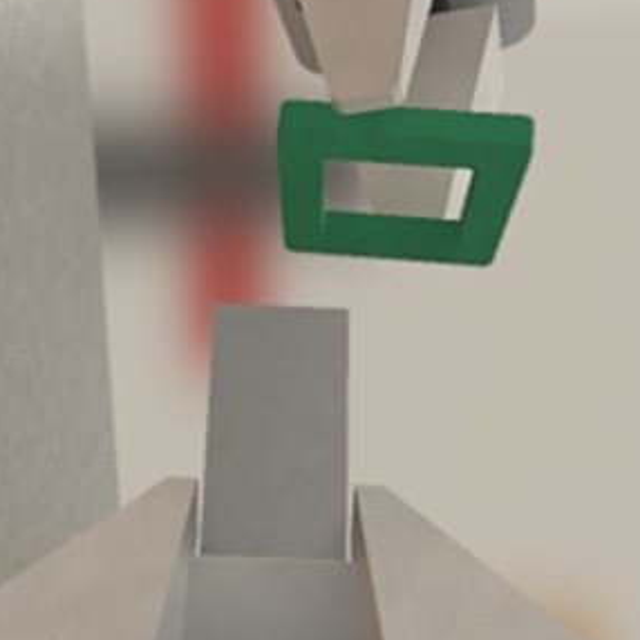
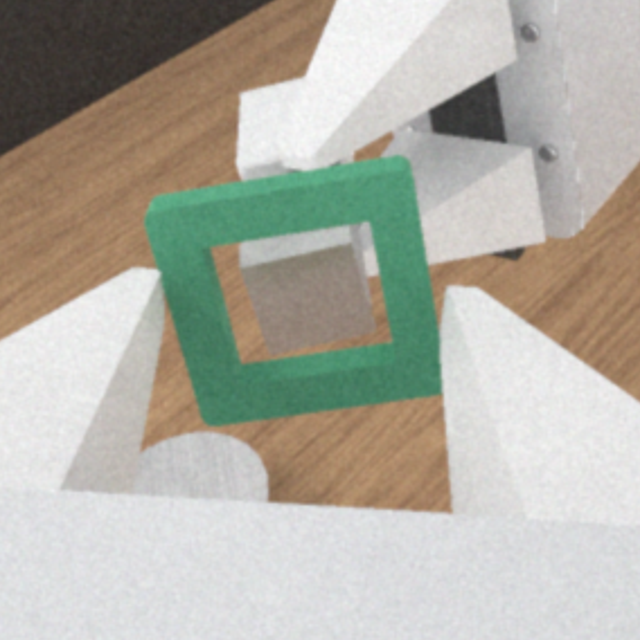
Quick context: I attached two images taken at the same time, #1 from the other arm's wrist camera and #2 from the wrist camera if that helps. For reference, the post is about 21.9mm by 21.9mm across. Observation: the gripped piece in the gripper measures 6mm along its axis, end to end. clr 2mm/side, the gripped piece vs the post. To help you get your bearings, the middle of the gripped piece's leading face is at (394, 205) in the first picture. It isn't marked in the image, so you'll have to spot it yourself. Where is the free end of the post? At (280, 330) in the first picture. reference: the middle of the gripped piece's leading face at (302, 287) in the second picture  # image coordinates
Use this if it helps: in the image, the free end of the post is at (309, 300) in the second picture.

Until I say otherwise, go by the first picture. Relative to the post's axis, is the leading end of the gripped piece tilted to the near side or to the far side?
Near side
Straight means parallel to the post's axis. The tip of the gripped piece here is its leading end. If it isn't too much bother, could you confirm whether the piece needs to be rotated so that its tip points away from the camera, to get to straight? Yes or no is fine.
Yes
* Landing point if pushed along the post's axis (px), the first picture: (396, 328)
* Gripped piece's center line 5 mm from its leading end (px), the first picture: (396, 182)
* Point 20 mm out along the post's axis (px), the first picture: (283, 227)
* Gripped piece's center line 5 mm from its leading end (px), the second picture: (301, 304)
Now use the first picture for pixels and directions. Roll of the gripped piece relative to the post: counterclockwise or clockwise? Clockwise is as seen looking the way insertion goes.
Clockwise
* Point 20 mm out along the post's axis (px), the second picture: (313, 368)
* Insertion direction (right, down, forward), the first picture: [-0.03, 0.94, -0.34]
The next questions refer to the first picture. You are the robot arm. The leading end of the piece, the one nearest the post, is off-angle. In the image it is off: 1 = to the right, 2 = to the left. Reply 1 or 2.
2
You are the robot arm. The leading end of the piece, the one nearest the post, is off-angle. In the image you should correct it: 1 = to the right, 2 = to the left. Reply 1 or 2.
1
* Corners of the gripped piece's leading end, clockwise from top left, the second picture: (147, 196), (409, 152), (445, 372), (208, 406)
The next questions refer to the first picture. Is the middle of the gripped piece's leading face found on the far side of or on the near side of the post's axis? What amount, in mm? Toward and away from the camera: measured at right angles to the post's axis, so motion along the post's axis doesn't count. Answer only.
1.4 mm to the near side
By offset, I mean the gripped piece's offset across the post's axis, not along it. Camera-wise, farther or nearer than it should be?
Nearer
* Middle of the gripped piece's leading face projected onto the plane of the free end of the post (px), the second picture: (298, 213)
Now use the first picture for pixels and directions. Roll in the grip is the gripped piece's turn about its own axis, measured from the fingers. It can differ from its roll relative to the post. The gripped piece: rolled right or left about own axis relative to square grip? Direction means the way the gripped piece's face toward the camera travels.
Right
